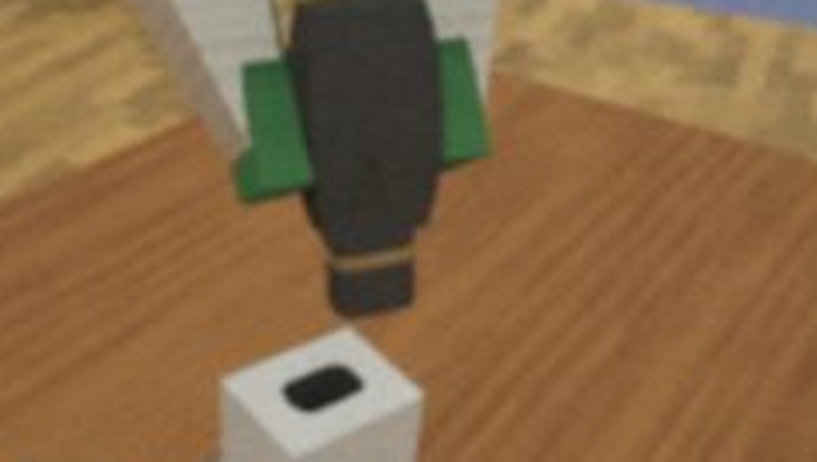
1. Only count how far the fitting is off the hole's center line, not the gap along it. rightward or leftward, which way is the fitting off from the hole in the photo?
rightward
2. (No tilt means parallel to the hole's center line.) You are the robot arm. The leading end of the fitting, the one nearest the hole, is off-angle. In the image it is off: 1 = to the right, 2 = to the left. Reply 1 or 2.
1
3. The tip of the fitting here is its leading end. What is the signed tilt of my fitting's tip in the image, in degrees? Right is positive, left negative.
6°
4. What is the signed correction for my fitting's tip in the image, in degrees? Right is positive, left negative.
-6°
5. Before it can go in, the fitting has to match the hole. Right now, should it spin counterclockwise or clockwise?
counterclockwise
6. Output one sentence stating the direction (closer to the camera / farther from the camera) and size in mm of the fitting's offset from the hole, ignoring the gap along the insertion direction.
The fitting is 3.3 mm farther from the camera.
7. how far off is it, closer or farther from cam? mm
farther, 3.3 mm
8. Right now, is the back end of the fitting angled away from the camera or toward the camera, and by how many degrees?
Away from the camera, 7 degrees
